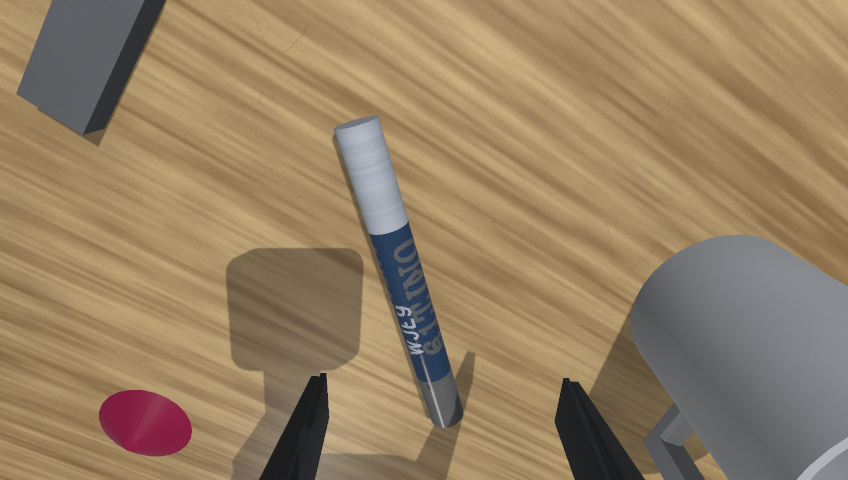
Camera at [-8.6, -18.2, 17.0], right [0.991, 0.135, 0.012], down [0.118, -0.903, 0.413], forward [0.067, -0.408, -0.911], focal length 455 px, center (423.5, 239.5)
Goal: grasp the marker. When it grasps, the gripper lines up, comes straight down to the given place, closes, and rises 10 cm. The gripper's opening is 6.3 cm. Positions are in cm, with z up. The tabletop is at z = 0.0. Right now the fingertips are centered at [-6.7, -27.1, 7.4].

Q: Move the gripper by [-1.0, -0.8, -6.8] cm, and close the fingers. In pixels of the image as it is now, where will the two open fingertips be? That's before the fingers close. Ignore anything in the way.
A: [331, 287] and [483, 291]

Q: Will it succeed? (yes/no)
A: yes

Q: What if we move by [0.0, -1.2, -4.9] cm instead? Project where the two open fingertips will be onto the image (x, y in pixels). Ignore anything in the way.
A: [349, 326] and [514, 330]

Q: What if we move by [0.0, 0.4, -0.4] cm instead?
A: [331, 375] and [558, 379]

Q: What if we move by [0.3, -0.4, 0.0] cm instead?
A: [337, 407] and [564, 411]
